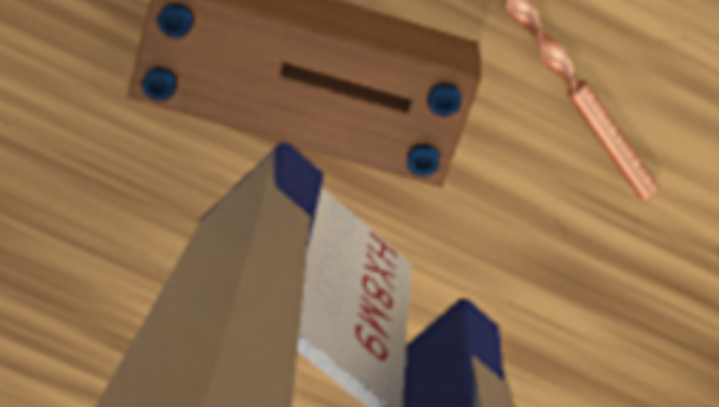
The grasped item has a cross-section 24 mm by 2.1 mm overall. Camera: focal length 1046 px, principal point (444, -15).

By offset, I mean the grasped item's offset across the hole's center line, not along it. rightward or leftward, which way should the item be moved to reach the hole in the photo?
leftward
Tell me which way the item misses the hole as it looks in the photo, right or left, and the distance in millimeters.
Right, 4.7 millimeters
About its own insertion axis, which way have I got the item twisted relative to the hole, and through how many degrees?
Clockwise, through 27 degrees.
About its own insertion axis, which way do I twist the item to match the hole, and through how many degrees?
Counterclockwise, through 27 degrees.
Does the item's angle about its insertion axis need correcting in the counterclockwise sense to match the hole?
Yes.
